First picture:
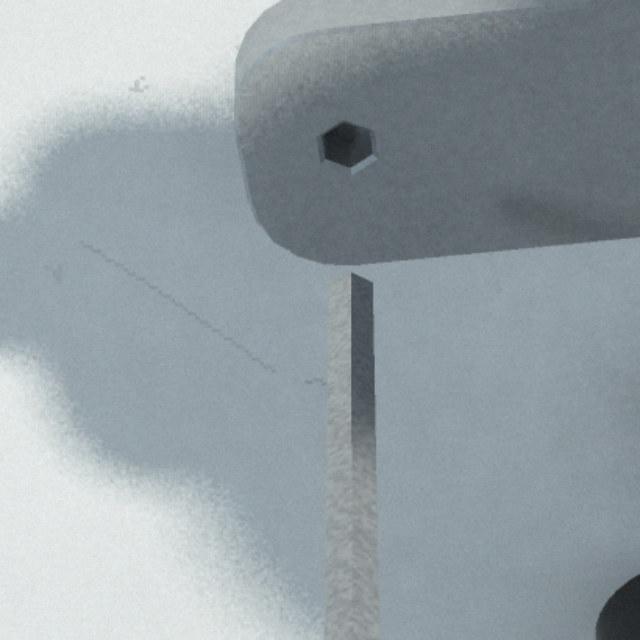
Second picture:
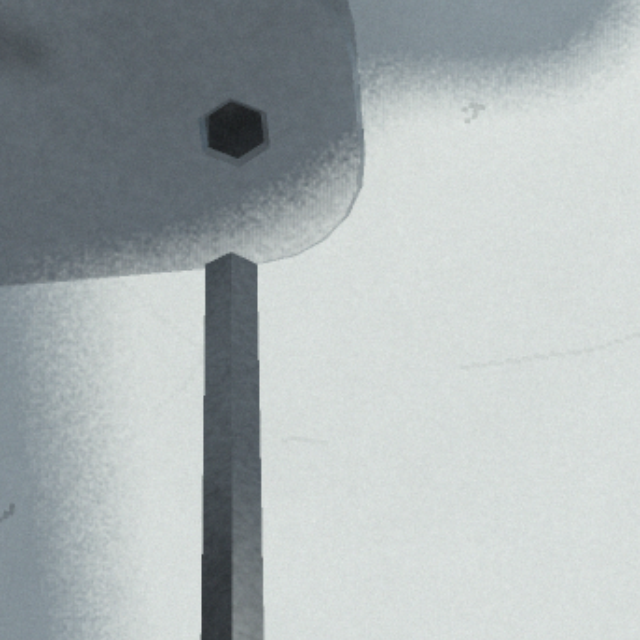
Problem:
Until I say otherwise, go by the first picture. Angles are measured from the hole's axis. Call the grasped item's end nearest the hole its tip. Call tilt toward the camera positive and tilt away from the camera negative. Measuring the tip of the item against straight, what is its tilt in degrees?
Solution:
-3.8°
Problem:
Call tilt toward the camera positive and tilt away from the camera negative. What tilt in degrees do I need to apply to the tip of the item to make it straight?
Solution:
+3.8°
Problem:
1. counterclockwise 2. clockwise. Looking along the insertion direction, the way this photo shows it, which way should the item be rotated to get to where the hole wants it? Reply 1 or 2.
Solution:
1
